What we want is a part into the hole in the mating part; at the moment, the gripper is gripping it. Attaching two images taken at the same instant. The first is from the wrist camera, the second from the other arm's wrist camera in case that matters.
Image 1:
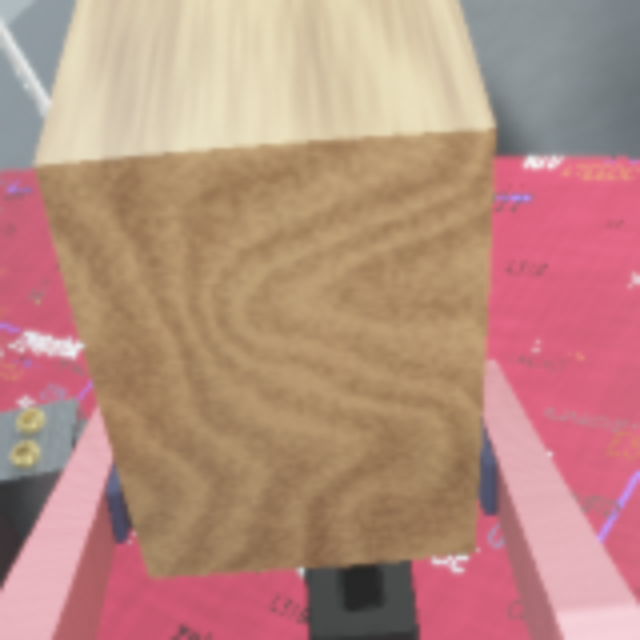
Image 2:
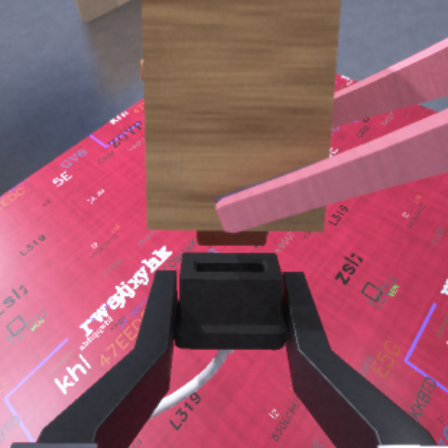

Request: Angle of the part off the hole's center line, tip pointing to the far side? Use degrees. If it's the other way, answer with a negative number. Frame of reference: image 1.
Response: 0

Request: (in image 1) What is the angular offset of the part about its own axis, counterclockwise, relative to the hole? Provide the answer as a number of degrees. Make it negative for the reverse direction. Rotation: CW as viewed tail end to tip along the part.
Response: 0

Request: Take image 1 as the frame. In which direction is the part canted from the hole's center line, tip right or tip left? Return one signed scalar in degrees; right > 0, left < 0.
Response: 0

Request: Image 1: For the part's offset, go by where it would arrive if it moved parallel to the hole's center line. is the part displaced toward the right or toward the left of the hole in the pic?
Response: toward the left

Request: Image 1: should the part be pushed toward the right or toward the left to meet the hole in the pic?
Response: toward the right
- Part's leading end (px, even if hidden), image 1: (312, 505)
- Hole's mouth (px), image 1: (357, 548)
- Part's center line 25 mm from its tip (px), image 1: (298, 382)
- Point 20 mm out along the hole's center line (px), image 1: (351, 462)
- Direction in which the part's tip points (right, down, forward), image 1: [0.04, 0.71, 0.70]
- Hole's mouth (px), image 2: (230, 265)
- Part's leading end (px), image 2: (231, 242)
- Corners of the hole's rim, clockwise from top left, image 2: (196, 260), (263, 261), (265, 270), (195, 270)
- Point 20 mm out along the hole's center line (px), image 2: (231, 204)
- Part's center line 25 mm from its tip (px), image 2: (233, 159)
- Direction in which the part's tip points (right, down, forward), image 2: [-0.01, 0.98, 0.22]
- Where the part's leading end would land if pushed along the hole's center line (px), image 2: (230, 276)
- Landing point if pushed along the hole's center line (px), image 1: (317, 551)
